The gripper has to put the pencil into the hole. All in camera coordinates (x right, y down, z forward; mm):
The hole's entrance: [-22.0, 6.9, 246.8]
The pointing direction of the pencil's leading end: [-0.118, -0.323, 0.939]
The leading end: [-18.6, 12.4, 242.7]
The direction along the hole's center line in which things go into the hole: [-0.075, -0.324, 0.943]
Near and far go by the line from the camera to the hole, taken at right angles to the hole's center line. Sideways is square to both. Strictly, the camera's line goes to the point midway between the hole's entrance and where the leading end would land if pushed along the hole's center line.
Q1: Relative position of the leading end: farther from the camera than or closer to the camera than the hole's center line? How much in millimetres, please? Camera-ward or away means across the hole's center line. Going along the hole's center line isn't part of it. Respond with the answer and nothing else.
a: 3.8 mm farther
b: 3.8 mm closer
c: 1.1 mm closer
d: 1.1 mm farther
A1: a

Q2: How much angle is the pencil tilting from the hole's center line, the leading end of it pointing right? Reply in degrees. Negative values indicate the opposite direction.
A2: -2

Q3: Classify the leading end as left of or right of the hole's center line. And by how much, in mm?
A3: 3.2 mm right
